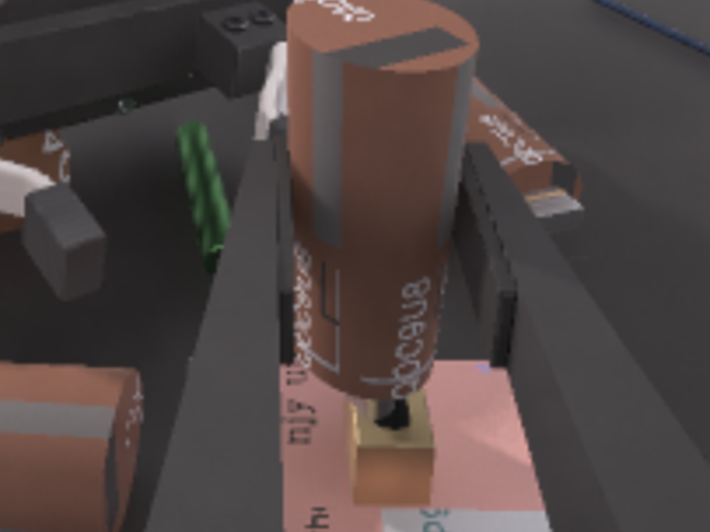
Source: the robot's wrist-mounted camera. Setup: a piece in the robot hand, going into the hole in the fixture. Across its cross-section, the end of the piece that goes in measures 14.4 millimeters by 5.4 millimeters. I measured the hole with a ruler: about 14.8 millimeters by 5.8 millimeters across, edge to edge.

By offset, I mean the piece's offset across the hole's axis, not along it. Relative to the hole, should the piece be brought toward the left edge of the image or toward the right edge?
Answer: It should be brought toward the right edge.

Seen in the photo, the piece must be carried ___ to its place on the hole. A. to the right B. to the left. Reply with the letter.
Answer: A

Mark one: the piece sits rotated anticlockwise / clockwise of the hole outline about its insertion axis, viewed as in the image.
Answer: anticlockwise

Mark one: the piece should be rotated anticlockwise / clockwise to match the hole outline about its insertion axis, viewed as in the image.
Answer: clockwise

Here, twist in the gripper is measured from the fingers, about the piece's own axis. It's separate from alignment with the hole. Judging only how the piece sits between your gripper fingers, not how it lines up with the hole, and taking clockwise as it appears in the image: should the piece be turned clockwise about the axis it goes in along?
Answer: Yes
